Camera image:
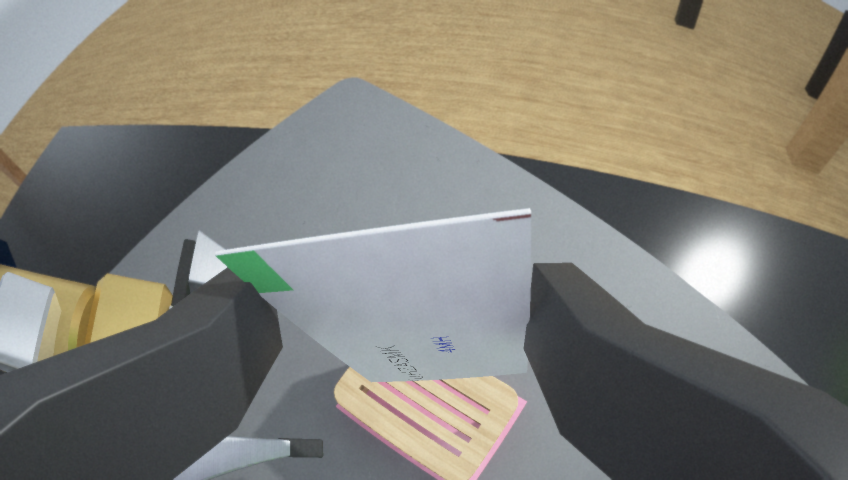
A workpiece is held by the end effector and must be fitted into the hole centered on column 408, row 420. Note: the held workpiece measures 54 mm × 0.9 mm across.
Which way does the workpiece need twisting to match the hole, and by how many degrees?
Clockwise, 35°
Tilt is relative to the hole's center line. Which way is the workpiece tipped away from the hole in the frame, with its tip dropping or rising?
dropping
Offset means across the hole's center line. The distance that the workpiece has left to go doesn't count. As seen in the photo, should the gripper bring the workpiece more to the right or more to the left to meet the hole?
It should bring it more to the left.
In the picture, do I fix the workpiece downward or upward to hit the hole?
Fix it downward in the picture.
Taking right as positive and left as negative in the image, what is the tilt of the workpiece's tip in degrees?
8°
